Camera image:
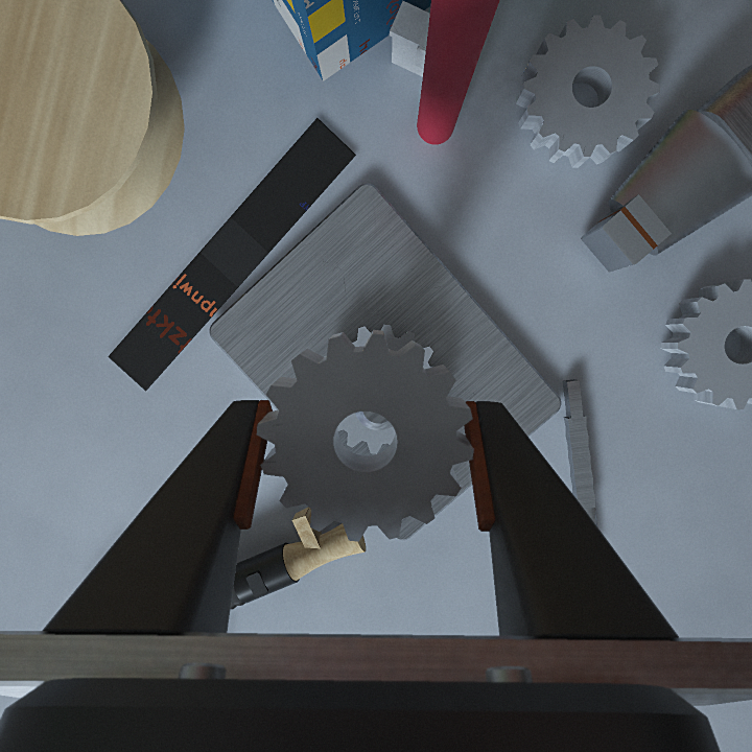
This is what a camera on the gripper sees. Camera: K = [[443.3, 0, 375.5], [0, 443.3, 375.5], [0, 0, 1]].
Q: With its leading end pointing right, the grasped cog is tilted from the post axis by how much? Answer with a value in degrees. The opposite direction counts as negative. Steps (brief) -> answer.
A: Leading end at (366, 428)
10 mm back along its center line: (365, 444)
If it were straight, that would be at (364, 439)
The difference has a component of 0.7 px right
At about 5.45 px/mm, that's 0.7 / 5.45 = 0.1 mm
Its tail end leans asin(0.1 / 10) = 1° that way, so its leading end points left
Answer: -1

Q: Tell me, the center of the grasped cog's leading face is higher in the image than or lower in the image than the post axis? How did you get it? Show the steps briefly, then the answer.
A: Leading end at (366, 428), post at (378, 407)
Gap along the axis ≈ 10.9 mm
Pushed straight on, it lands at (368, 419)
Its miss has a component of 11.9 px down in the image
Scale that way ≈ 4.31 px/mm
Offset = 11.9 / 4.31 = 2.8 mm
Answer: Lower

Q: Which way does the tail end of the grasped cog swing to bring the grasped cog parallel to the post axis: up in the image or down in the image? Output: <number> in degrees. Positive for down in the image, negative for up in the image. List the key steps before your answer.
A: Leading end at (366, 428)
10 mm back along its center line: (365, 444)
If it were straight, that would be at (364, 439)
The difference has a component of 5.5 px down in the image
At about 5.38 px/mm, that's 5.5 / 5.38 = 1.0 mm
Its tail end leans asin(1.0 / 10) = 6° that way, so its leading end points up in the image
Answer: -6

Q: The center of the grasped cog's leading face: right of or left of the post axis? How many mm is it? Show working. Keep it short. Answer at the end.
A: Leading end at (366, 428), post at (378, 407)
Gap along the axis ≈ 10.9 mm
Pushed straight on, it lands at (368, 419)
Its miss has a component of 9.9 px left
Scale that way ≈ 4.35 px/mm
Offset = 9.9 / 4.35 = 2.3 mm
Answer: 2.3 mm left
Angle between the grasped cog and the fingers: 40°
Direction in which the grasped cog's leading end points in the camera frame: [0.01, -0.18, 0.98]
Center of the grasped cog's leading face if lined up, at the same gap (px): (377, 415)
